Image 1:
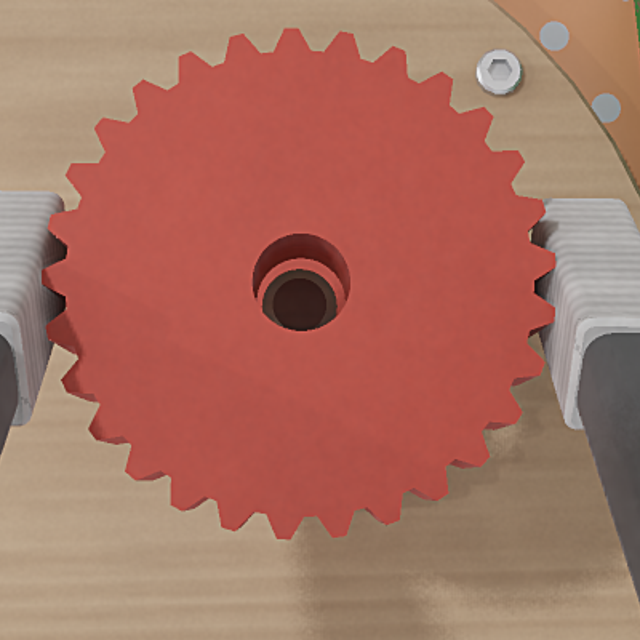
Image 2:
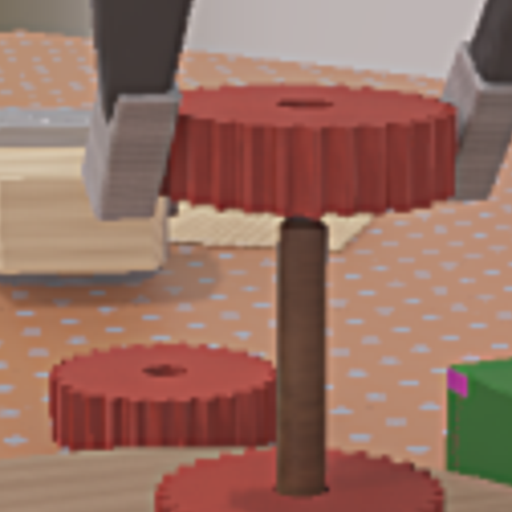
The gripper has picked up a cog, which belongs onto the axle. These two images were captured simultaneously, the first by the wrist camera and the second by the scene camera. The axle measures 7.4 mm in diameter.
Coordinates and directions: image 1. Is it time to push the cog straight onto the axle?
Yes. It's lined up and straight, so guide it straight on.
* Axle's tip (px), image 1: (299, 304)
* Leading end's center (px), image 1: (301, 302)
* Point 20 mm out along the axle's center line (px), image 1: (299, 271)
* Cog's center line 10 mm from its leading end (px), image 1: (301, 286)
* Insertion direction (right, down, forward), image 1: [-0.04, 0.03, 1.00]
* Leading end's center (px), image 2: (305, 189)
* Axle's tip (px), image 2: (303, 217)
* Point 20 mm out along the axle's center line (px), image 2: (303, 77)
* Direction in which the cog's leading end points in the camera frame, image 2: [-0.04, 0.96, 0.28]
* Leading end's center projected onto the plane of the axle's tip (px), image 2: (304, 218)
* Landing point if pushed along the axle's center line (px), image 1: (301, 308)
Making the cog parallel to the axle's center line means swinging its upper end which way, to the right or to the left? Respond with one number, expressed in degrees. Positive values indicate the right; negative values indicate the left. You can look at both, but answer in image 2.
0.0
